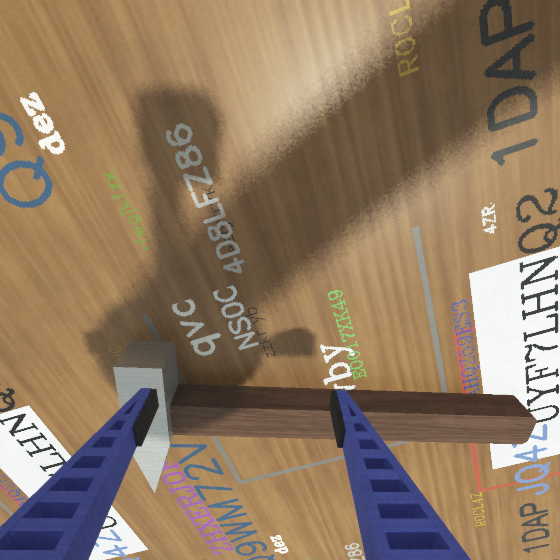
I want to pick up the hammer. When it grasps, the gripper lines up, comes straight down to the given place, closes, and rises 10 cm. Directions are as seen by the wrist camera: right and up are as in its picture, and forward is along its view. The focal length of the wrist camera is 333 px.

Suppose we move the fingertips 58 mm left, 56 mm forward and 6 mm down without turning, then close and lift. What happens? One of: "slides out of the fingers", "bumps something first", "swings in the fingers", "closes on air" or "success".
success

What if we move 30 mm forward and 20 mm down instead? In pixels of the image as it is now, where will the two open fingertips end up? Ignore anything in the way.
(180, 416) and (320, 417)

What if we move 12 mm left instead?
(128, 397) and (301, 398)

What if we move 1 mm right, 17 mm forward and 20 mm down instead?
(173, 428) and (326, 429)
